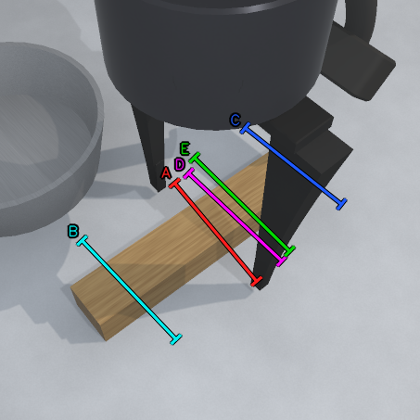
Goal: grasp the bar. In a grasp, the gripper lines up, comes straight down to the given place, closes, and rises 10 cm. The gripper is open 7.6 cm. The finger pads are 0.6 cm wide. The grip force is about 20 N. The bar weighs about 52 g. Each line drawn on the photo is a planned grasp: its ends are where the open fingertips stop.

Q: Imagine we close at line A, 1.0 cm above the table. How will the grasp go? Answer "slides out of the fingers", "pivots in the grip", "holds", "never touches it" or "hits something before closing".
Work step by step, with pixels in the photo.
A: Open fingertips: (174, 183) and (256, 281)
Way in: clear.
The fingers overlap it by 1.2 cm from their tips.
Width at the pads: 2.6 cm
Once gripped, the pads press on it head-on.
Weight: about 52 g
Center of mass: (204, 232), 0.5 cm horizontally from the middle of where it's gripped
The pads can hold that.
Answer: holds
